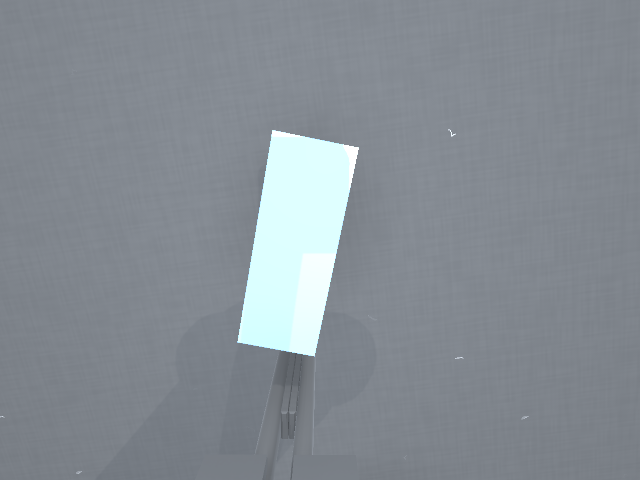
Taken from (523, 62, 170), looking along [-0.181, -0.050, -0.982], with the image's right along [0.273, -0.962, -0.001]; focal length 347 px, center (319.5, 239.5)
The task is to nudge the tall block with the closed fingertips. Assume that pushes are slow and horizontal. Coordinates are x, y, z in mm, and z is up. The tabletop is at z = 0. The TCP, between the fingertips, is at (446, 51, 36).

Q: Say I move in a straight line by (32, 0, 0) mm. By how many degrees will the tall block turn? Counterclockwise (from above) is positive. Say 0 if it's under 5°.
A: 9

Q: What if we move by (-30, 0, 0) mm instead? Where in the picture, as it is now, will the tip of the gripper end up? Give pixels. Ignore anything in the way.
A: (278, 421)

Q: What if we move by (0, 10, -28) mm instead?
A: (281, 325)
